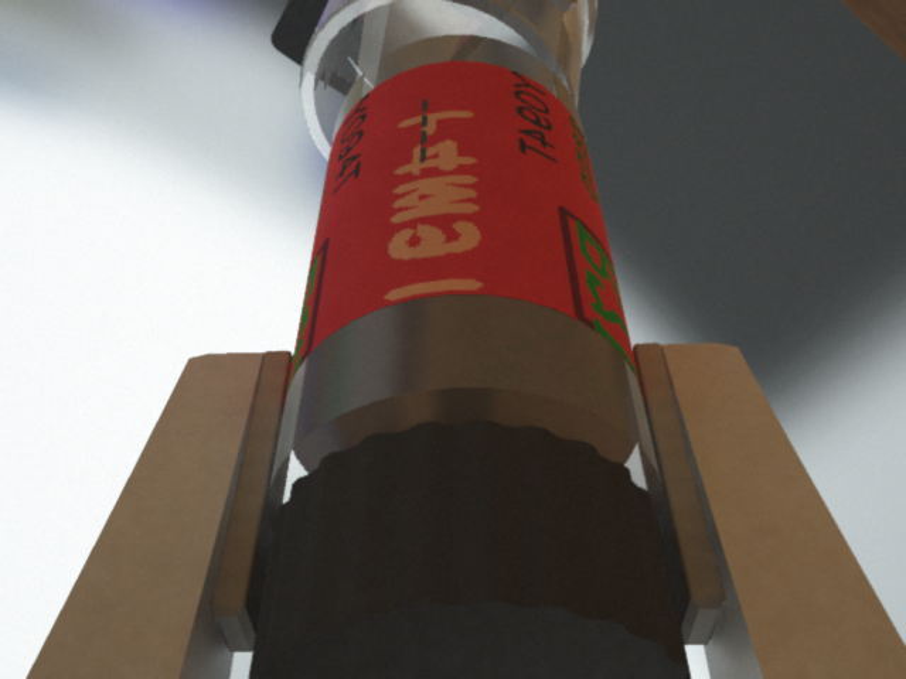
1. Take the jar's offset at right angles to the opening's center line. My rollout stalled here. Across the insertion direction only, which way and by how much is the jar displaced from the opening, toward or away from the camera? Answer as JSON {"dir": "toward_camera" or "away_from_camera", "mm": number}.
{"dir": "toward_camera", "mm": 6.9}
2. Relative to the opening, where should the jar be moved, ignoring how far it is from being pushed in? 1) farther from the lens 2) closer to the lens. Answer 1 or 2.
1
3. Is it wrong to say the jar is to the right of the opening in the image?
No
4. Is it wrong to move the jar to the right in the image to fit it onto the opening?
Yes
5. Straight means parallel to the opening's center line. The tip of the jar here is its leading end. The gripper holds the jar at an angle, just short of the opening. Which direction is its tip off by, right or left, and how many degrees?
Left, 7 degrees
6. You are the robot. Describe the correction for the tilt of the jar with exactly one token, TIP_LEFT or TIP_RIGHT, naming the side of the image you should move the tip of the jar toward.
TIP_RIGHT
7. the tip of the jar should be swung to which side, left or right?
right
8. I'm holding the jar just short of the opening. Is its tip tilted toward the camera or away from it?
Away from the camera.
